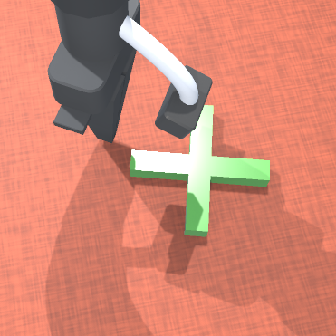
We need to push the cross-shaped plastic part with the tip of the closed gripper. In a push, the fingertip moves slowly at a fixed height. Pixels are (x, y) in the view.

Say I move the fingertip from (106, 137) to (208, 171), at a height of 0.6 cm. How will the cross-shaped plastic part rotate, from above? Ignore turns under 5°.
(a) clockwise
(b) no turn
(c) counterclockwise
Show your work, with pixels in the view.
In the view, it goes mostly right.
The center of mass is at (199, 168).
The push's line passes through the center of mass.
Pushing right, through the center of mass, slides it with almost no turn.
Answer: b
